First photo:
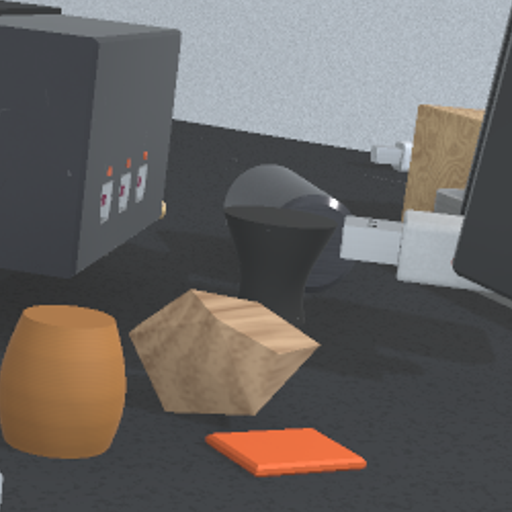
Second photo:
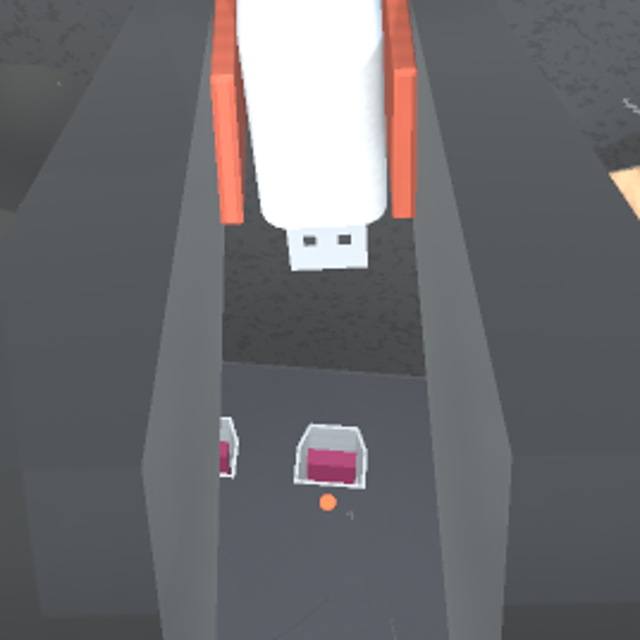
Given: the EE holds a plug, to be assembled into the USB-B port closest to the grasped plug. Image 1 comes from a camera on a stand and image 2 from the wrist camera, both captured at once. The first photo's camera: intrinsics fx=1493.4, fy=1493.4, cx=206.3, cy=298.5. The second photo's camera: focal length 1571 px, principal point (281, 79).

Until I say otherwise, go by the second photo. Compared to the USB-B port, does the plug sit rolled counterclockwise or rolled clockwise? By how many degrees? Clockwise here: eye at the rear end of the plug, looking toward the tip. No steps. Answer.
counterclockwise, 6 deg
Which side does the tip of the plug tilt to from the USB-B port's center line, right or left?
right
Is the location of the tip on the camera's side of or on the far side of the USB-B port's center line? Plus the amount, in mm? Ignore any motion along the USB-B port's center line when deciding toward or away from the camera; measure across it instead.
far side, 0.2 mm
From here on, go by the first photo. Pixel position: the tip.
(342, 237)
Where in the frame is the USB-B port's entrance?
(105, 202)
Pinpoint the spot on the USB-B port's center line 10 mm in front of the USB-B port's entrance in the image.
(151, 209)
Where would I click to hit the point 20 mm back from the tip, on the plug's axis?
(439, 249)
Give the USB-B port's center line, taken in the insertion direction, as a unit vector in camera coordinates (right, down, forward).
[-0.98, -0.15, 0.15]
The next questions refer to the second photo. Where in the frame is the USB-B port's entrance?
(331, 455)
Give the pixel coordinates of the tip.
(328, 240)
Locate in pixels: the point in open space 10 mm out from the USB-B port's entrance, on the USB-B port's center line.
(332, 419)
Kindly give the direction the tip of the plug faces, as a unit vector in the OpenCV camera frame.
[0.07, 0.62, 0.78]
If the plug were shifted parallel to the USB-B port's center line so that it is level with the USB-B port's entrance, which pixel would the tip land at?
(325, 453)
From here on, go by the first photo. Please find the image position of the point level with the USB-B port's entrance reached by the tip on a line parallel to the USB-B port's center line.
(106, 202)
